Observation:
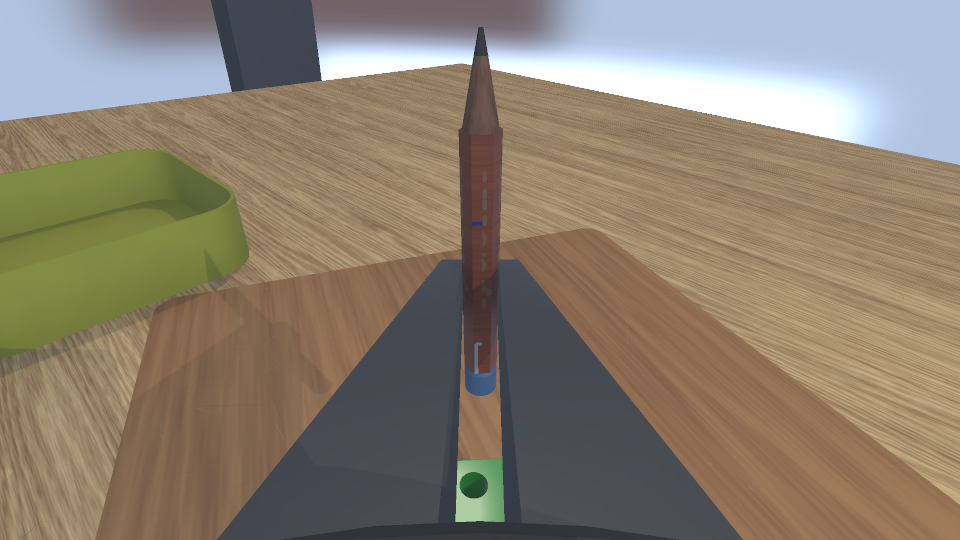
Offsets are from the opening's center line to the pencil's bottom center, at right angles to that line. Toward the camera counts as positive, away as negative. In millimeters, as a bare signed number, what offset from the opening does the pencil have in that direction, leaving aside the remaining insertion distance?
2.2
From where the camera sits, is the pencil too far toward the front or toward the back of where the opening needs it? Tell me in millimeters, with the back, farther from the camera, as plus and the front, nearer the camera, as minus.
-2.2 mm
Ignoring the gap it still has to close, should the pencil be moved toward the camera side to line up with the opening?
No
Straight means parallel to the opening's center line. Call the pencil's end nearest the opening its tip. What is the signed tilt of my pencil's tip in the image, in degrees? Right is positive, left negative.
2°
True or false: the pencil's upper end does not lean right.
true
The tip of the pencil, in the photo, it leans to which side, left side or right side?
right
